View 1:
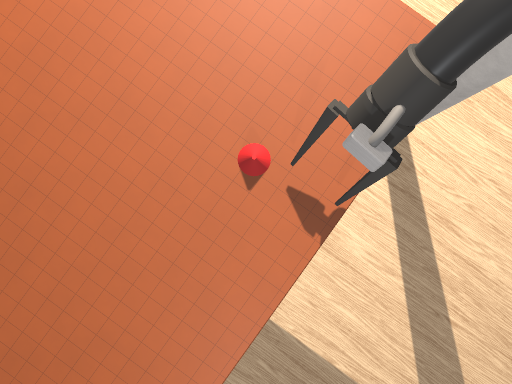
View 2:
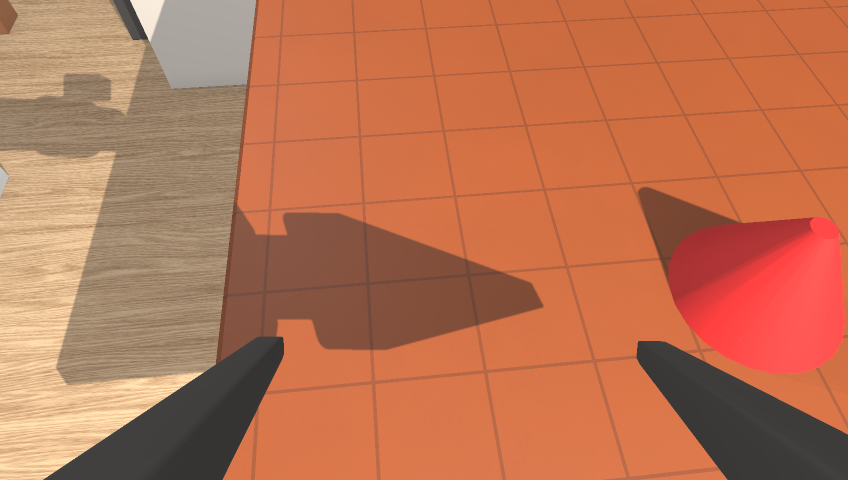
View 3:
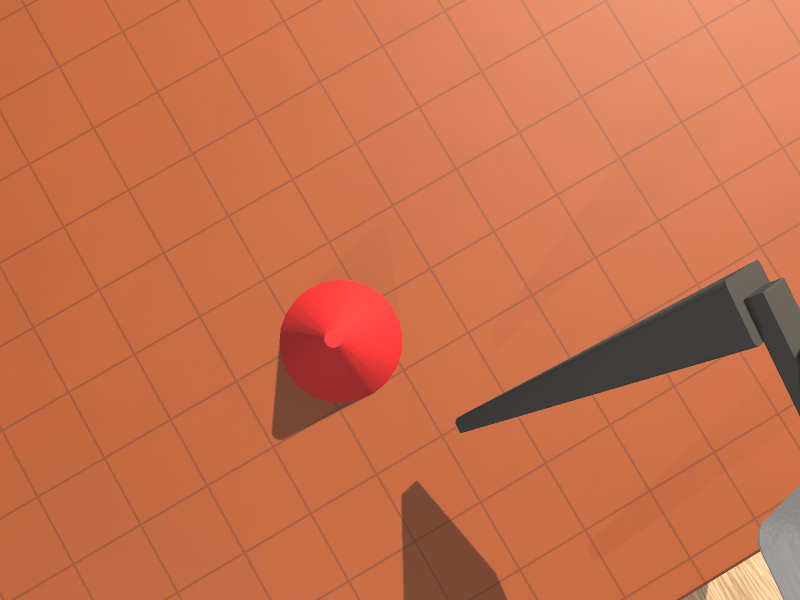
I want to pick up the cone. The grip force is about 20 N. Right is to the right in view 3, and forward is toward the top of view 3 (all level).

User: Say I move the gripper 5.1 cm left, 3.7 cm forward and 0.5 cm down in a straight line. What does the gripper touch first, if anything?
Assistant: The cone
